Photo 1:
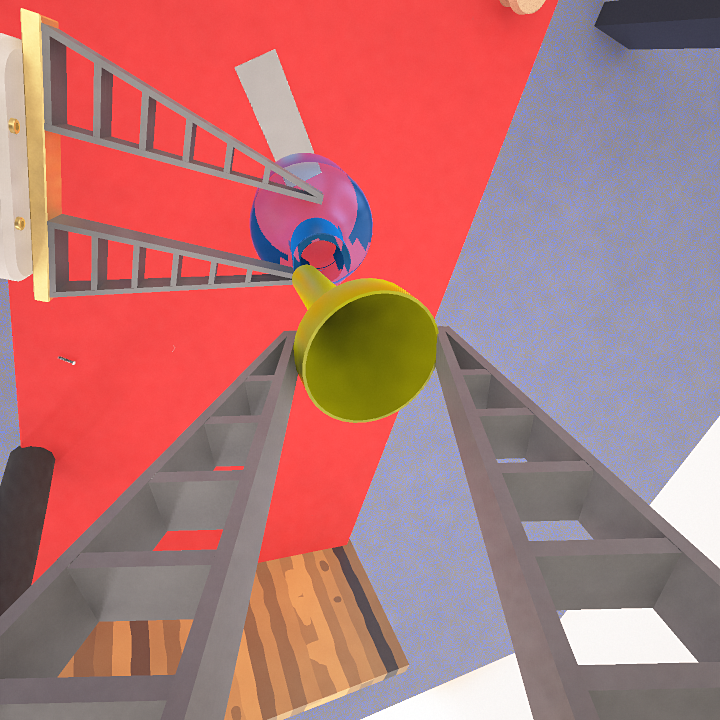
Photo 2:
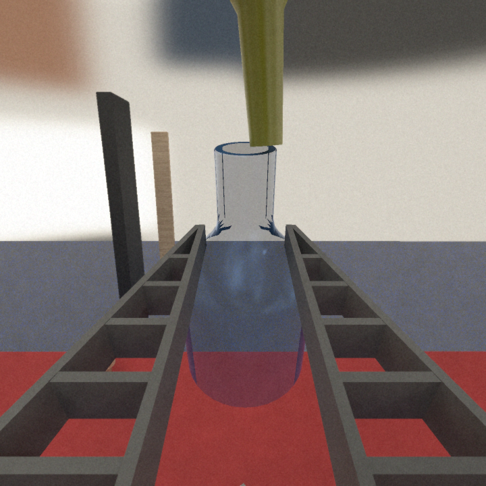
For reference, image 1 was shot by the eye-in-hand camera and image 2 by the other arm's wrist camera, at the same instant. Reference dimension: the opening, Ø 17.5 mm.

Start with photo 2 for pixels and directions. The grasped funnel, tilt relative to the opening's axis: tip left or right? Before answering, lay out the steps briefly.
Tip at (266, 145)
30 mm back along its center line: (261, 46)
If it were straight, that would be at (269, 42)
The difference has a component of 7.3 px left
At about 3.24 px/mm, that's 7.3 / 3.24 = 2.3 mm
Its back end leans asin(2.3 / 30) = 4° that way, so its tip points right
=> Right

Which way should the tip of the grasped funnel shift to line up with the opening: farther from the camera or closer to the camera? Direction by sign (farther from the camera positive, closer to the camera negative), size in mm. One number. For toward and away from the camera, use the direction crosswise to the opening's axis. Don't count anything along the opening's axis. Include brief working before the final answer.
Photo 2: tip at (266, 145), opening at (245, 148)
Photo 1: tip at (306, 278), opening at (322, 262)
Let g be the gap along the axis, d the offset away from photo 2's camera, and s the offset to the right in photo 2
s ≈ 7.5 mm
In photo 2 it looks 0.9 mm out along the axis: 0.98 g + 0.22 d - 0.01 s = 0.9
In photo 1 it looks -7.9 mm across the axis (right is positive): 0.86 d - 0.51 s = -7.9
Solving: g = 2.1 mm, d = -4.7 mm
=> 4.7

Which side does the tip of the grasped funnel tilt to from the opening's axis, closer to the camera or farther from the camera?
Closer

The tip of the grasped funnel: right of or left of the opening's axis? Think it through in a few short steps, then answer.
Tip at (266, 145), opening at (245, 148)
Gap along the axis ≈ 2.0 mm
Pushed straight in, it lands at (266, 151)
Its miss has a component of 20.7 px right
Scale that way ≈ 2.76 px/mm
Offset = 20.7 / 2.76 = 7.5 mm
=> Right
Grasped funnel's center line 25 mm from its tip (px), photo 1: (323, 300)
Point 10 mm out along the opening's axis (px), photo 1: (324, 270)
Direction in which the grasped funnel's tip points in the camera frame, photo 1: [-0.36, -0.45, 0.82]
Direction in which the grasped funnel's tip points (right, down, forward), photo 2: [0.07, 0.94, 0.33]
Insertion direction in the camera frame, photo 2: [0.00, 0.86, 0.50]
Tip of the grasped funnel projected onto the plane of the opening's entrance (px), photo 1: (305, 277)
